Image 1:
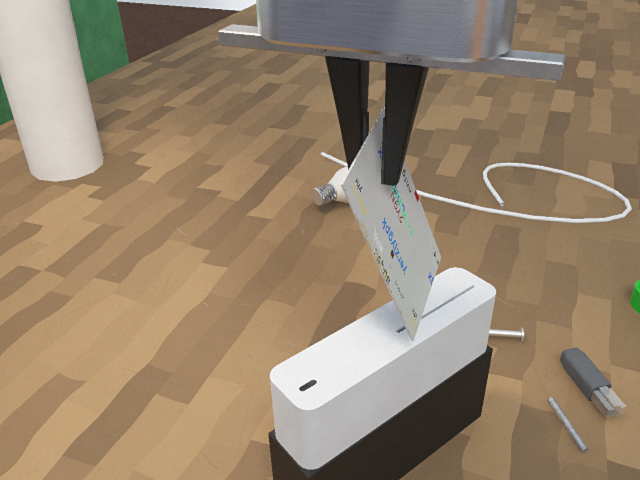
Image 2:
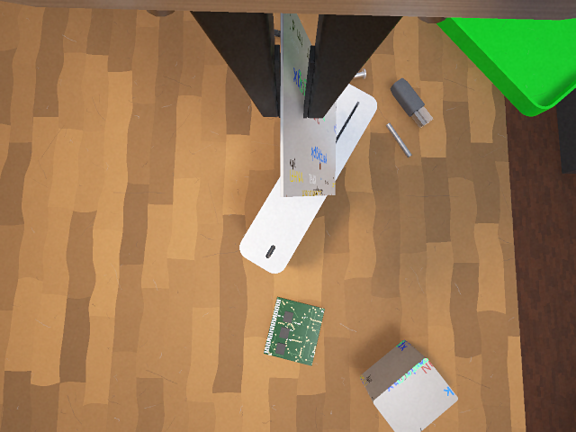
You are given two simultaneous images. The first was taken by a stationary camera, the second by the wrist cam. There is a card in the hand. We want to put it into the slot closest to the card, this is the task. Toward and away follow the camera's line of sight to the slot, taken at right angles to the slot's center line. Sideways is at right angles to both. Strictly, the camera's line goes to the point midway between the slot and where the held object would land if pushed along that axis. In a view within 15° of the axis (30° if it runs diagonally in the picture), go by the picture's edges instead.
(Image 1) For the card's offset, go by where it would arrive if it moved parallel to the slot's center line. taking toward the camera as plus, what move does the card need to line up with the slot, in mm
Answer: -9.2 mm

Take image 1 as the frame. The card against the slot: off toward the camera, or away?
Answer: toward the camera

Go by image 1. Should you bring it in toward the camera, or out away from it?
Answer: Out away from it

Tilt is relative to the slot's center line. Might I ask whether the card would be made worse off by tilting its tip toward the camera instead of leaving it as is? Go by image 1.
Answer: No

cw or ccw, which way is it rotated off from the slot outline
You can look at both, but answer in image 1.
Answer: ccw

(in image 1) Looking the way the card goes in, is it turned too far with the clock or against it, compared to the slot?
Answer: Against it

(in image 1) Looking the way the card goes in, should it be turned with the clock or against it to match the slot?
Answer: With it

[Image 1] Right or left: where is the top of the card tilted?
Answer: left

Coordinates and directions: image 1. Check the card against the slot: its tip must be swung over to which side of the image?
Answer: Left

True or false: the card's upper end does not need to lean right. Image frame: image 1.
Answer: false

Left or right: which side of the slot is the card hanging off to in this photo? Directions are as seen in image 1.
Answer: left
